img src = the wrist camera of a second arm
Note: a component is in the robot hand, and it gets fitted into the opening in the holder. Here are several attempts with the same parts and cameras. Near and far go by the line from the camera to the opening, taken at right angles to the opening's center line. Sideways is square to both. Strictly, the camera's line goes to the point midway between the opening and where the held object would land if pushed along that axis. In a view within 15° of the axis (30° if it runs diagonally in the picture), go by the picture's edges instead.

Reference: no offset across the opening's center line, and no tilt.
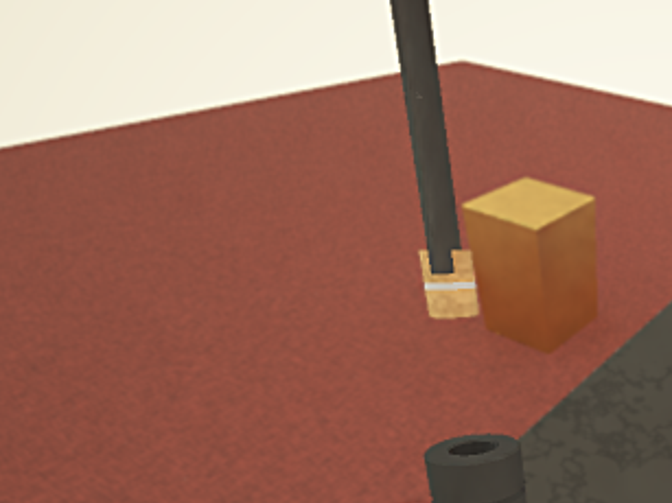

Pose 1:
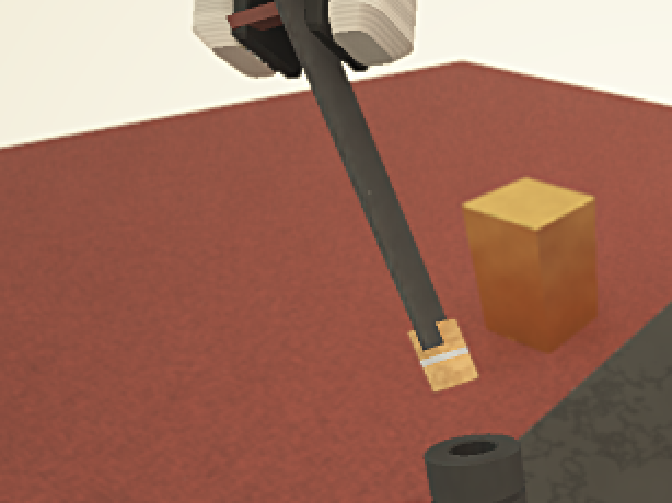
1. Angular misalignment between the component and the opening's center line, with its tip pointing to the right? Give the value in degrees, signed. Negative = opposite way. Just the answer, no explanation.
+14

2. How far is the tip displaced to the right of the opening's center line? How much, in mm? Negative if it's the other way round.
-1

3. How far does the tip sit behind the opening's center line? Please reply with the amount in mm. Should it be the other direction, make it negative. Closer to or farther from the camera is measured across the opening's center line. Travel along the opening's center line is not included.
-1

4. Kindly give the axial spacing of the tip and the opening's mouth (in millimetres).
10

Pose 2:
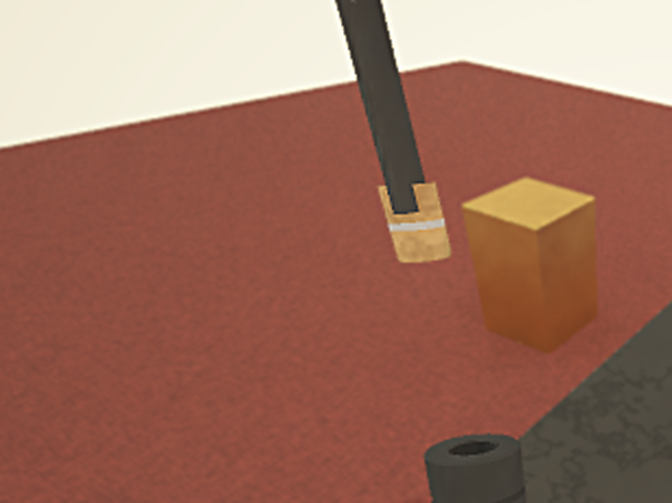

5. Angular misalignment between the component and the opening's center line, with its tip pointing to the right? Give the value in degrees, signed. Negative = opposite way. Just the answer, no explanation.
+6

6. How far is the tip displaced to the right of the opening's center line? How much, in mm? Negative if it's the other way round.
-3

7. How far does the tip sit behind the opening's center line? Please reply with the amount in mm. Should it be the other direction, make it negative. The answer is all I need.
-2

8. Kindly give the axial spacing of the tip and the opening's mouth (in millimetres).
28

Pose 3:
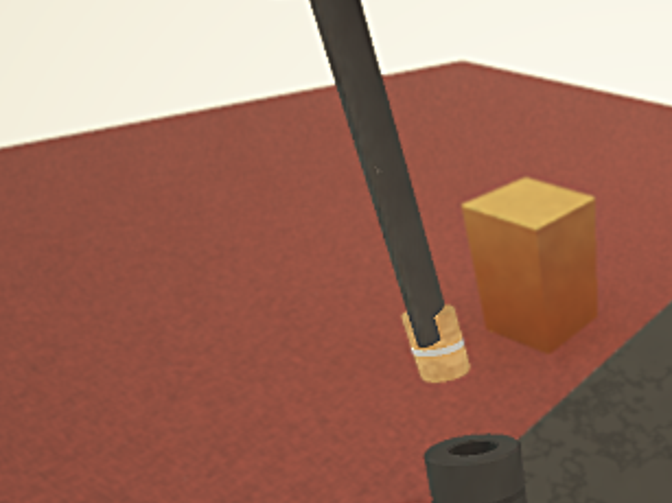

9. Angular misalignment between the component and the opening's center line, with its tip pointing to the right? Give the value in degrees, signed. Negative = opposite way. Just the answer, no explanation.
+7

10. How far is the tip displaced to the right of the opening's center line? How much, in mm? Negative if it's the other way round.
-2

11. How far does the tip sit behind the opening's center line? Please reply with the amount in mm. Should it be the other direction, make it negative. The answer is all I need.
-3

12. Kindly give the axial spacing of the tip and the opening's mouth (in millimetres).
12

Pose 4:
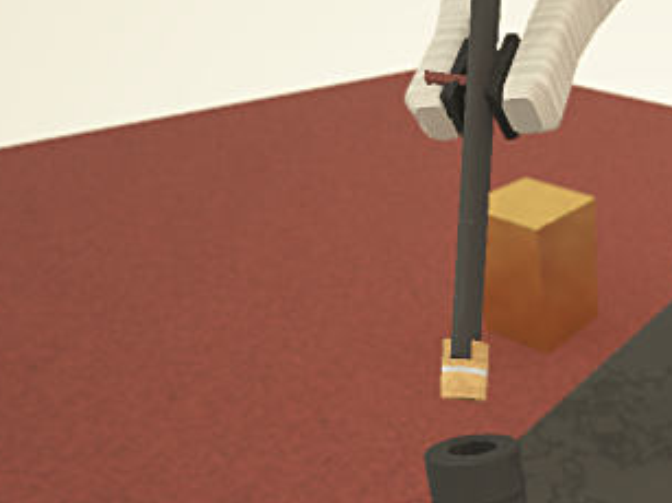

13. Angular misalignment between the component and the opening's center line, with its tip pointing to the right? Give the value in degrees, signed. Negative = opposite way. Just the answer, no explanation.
-11

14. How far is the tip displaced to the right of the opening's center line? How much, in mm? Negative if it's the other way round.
0

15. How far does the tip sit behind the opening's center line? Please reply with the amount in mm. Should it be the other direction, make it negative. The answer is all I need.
+4

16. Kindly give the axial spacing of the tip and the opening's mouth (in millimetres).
7

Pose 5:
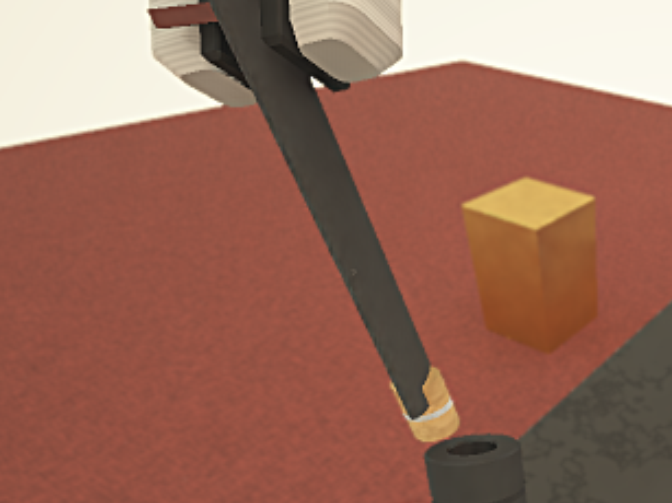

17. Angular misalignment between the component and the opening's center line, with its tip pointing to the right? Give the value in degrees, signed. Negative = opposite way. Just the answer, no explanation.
+12

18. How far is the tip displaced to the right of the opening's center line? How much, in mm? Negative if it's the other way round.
-5

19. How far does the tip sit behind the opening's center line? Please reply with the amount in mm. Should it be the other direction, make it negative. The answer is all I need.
0

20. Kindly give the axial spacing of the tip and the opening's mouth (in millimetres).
4

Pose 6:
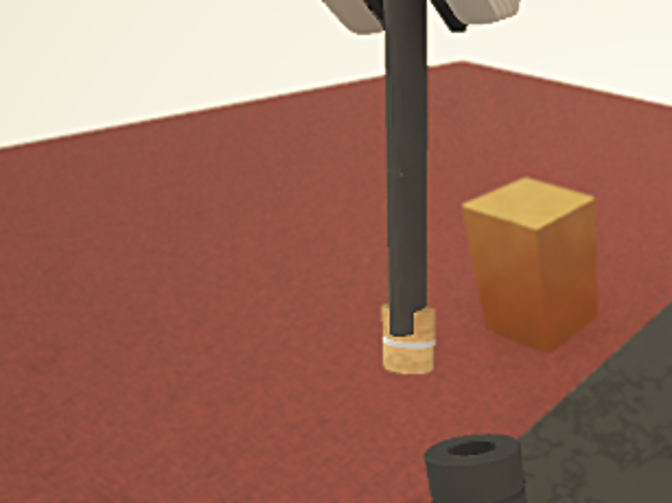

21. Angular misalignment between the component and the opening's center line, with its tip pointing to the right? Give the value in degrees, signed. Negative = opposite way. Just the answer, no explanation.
-9

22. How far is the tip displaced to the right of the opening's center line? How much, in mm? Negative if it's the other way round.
-7

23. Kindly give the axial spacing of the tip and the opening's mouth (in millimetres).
13

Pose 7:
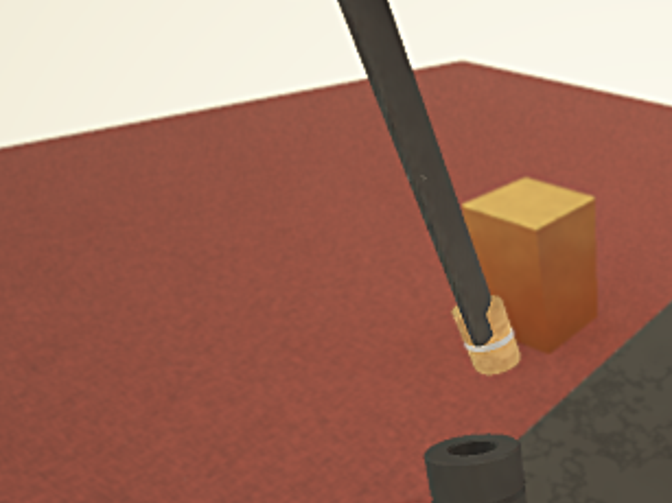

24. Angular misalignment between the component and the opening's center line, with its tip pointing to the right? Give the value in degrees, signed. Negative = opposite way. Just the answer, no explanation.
+12

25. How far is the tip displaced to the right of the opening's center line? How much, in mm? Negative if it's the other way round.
+5

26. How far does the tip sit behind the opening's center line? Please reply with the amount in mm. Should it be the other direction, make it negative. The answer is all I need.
-3

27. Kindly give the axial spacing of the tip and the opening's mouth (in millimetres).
13
